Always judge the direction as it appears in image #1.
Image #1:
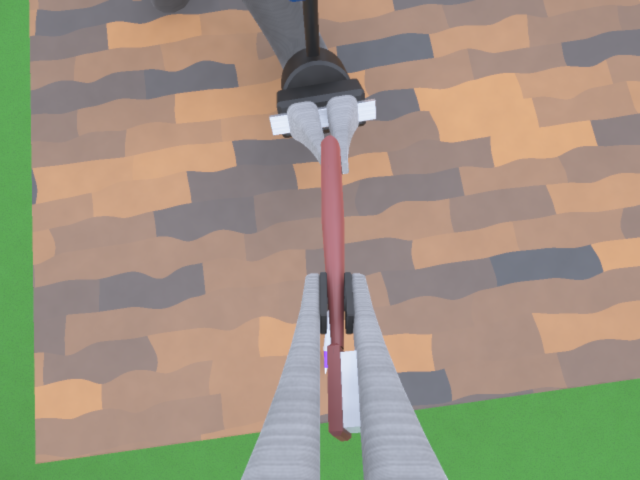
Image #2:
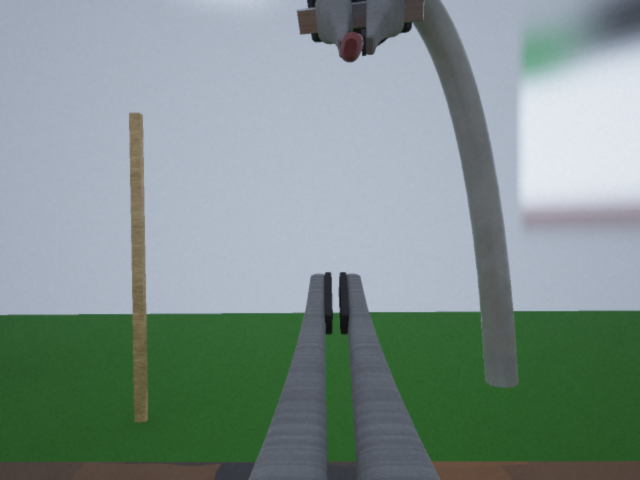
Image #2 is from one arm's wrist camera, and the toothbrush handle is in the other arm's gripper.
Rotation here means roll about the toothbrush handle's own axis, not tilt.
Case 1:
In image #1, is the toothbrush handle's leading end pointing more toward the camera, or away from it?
Away

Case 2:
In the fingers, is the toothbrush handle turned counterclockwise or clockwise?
Counterclockwise

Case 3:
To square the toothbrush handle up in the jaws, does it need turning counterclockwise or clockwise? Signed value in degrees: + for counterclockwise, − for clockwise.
-16
